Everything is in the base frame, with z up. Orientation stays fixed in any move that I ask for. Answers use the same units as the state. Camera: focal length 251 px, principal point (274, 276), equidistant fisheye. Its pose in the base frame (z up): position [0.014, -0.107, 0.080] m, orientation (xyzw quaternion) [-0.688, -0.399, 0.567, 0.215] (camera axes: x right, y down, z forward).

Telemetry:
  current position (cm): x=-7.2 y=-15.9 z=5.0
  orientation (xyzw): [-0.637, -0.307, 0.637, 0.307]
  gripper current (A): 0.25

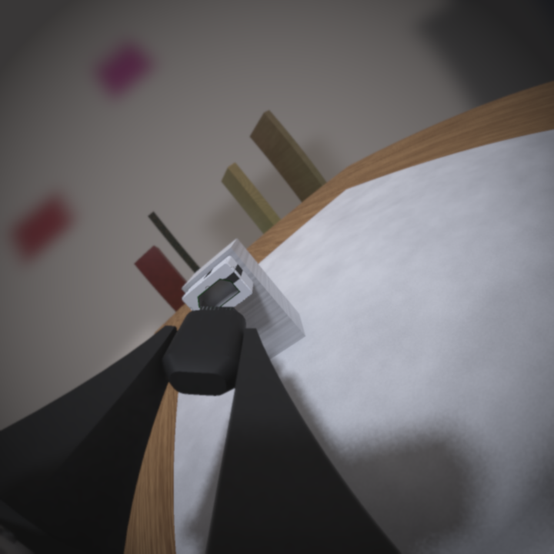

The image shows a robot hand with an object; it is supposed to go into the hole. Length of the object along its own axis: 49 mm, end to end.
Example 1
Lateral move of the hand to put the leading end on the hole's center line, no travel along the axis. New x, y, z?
x=-7.2 y=-15.7 z=5.6
